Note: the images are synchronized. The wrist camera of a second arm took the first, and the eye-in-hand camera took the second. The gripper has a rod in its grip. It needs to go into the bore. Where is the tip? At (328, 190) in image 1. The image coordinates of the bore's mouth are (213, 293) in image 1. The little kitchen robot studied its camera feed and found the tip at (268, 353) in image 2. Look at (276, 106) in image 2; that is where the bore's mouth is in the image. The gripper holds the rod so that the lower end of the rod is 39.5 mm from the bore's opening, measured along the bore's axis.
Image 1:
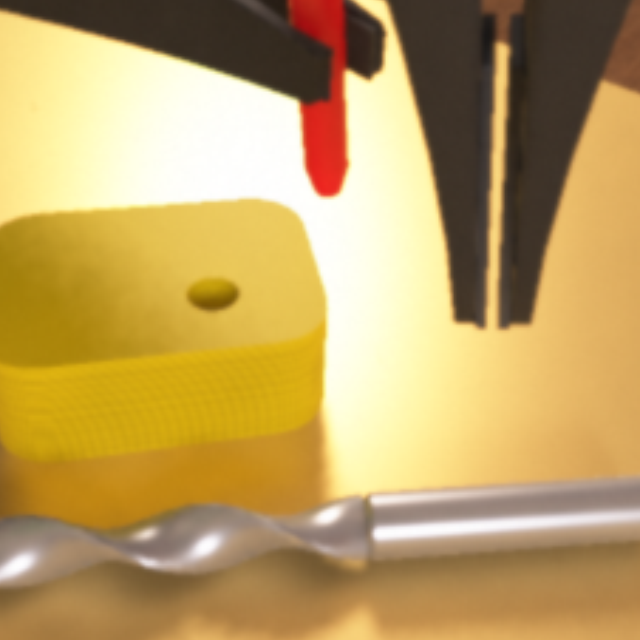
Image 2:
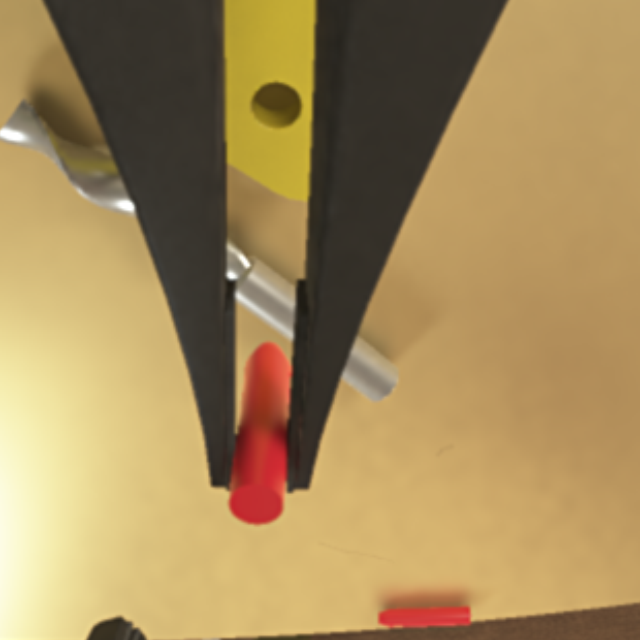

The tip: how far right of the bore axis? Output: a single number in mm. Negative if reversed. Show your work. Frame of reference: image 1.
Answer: Tip at (328, 190), bore at (213, 293)
Gap along the axis ≈ 39.5 mm
Pushed straight in, it lands at (320, 377)
Its miss has a component of 106.8 px right
Scale that way ≈ 5.51 px/mm
Offset = 106.8 / 5.51 = 19.4 mm
Answer: 19.4
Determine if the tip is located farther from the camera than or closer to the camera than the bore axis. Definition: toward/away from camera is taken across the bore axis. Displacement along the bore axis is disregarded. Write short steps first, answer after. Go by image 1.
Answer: Image 1: tip at (328, 190), bore at (213, 293)
Image 2: tip at (268, 353), bore at (276, 106)
Let g be the gap along the axis, d the offset away from image 1's camera, and s the offset to the right in image 1
s ≈ 19.4 mm
In image 1 it looks 14.9 mm out along the axis: 0.77 g + 0.64 d - 0.04 s = 14.9
In image 2 it looks 40.6 mm out along the axis: 0.31 g - 0.64 d + 0.7 s = 40.6
Solving: g = 39.5 mm, d = -23.1 mm
Answer: closer
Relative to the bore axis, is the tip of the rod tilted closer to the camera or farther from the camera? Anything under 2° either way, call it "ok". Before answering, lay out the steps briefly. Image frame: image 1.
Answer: Tip at (328, 190)
30 mm back along its center line: (316, 4)
If it were straight, that would be at (336, 6)
The difference has a component of 2.4 px farther from the camera
At about 3.27 px/mm, that's 2.4 / 3.27 = 0.7 mm
Its tail end leans asin(0.7 / 30) = 1° that way, so its tip points closer to the camera
Answer: ok
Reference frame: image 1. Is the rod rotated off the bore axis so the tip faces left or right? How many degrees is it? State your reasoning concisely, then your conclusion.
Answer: Tip at (328, 190)
30 mm back along its center line: (316, 4)
If it were straight, that would be at (336, 6)
The difference has a component of 19.5 px left
At about 7.38 px/mm, that's 19.5 / 7.38 = 2.6 mm
Its tail end leans asin(2.6 / 30) = 5° that way, so its tip points right
Answer: right, 5°
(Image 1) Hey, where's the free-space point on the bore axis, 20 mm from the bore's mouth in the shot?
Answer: (209, 207)
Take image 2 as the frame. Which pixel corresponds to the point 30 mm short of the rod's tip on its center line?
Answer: (259, 471)
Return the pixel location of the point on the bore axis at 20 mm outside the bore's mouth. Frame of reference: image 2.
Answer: (279, 142)
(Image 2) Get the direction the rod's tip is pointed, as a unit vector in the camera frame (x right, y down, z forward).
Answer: [0.12, -0.65, 0.75]
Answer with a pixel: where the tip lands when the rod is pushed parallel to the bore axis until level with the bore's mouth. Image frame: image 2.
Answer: (267, 241)
